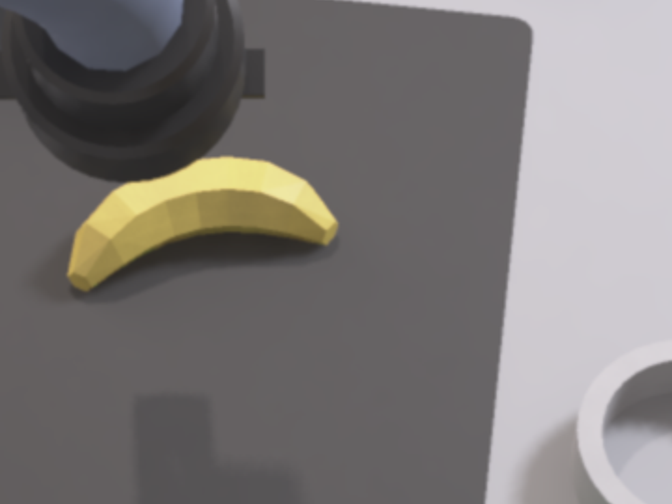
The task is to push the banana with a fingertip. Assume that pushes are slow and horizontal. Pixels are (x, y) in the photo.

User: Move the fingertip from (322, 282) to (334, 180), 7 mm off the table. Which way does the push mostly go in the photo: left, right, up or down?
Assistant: up

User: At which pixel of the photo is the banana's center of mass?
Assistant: (195, 209)

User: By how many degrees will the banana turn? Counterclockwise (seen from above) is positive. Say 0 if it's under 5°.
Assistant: 31
